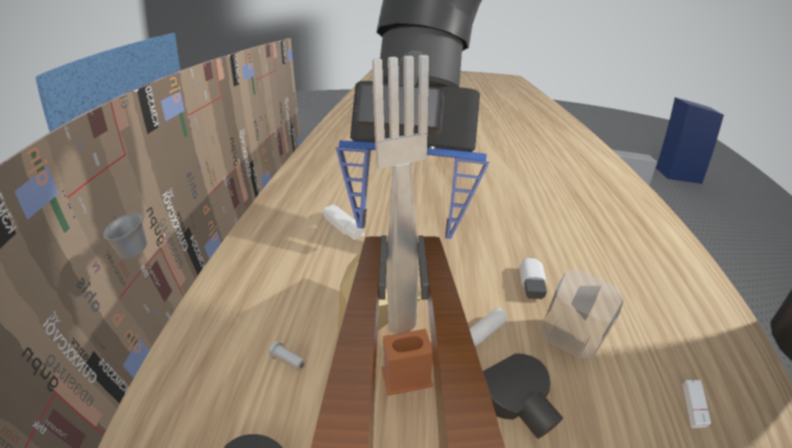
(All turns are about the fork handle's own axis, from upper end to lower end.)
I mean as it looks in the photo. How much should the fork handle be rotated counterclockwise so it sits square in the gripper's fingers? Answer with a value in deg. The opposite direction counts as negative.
-23
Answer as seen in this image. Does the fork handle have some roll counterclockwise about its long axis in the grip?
yes
